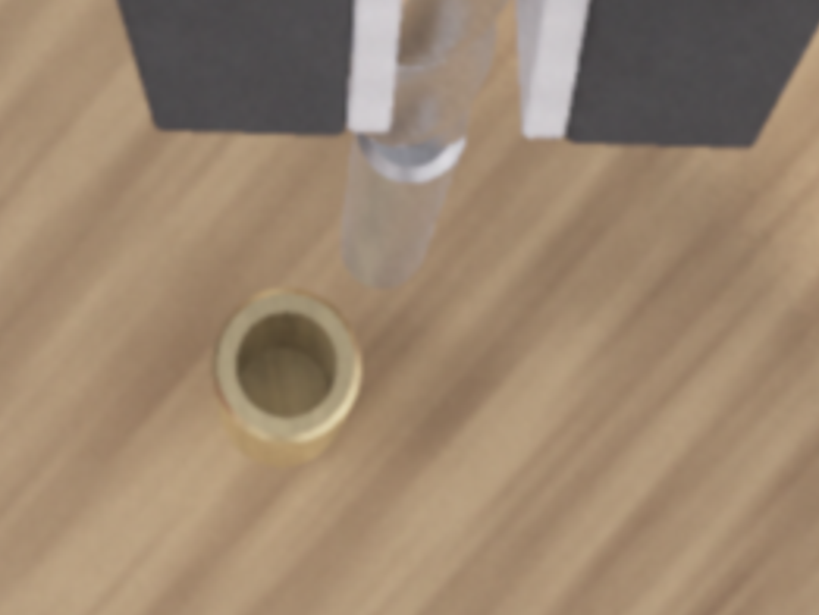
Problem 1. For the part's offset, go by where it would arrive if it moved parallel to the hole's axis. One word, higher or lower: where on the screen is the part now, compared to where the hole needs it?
higher

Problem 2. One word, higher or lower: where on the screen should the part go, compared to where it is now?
lower

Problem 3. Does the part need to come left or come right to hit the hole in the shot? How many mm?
Left, 5.9 mm
